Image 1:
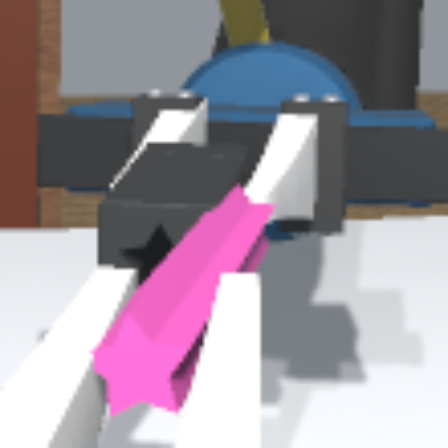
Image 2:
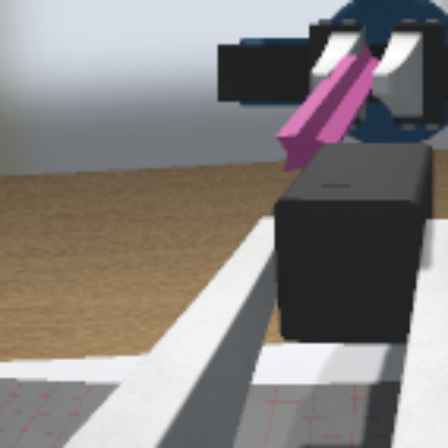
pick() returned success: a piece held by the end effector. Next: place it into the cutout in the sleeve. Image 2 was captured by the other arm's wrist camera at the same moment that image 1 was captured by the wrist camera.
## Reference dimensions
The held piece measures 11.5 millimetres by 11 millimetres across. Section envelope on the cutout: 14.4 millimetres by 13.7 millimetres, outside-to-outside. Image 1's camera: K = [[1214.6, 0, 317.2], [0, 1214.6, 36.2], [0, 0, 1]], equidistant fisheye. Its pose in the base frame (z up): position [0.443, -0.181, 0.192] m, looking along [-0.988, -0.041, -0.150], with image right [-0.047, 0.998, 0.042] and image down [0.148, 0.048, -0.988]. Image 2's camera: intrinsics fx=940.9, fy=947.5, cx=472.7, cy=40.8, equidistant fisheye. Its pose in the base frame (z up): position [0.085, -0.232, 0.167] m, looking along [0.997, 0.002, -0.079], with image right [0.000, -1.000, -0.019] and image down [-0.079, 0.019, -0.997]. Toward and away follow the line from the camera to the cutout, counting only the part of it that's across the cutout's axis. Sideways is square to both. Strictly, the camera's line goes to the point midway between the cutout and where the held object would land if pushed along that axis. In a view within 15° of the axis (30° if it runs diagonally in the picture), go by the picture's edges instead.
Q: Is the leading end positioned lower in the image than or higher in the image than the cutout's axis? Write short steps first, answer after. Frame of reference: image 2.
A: Leading end at [304, 150], cutout at [377, 200]
Gap along the axis ≈ 0.8 mm
Pushed straight in, it lands at [303, 151]
Its miss has a component of 47.6 px up in the image
Scale that way ≈ 5.25 px/mm
Offset = 47.6 / 5.25 = 9.1 mm
So: higher

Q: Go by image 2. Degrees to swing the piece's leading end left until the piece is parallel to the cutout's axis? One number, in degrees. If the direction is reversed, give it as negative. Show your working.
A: Leading end at [304, 150]
50 mm back along its center line: [347, 89]
If it were straight, that would be at [341, 109]
The difference has a component of 6.8 px right
At about 4.14 px/mm, that's 6.8 / 4.14 = 1.6 mm
Its tail end leans asin(1.6 / 50) = 2° that way, so its leading end points left
So: -2

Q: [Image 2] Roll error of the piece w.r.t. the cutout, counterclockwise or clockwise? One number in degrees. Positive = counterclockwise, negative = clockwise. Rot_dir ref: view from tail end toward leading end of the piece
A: 8

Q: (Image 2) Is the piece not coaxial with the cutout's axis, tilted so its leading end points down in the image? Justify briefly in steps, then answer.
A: Leading end at [304, 150]
50 mm back along its center line: [347, 89]
If it were straight, that would be at [341, 109]
The difference has a component of 20.2 px up in the image
At about 4.17 px/mm, that's 20.2 / 4.17 = 4.8 mm
Its tail end leans asin(4.8 / 50) = 6° that way, so its leading end points down in the image
So: yes
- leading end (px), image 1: [242, 220]
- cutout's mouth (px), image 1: [160, 267]
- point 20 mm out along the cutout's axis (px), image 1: [137, 310]
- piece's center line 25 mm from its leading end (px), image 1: [218, 254]
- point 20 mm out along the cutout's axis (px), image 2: [387, 176]
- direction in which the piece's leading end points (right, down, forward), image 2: [-0.03, 0.18, -0.98]
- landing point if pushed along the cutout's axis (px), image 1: [243, 218]
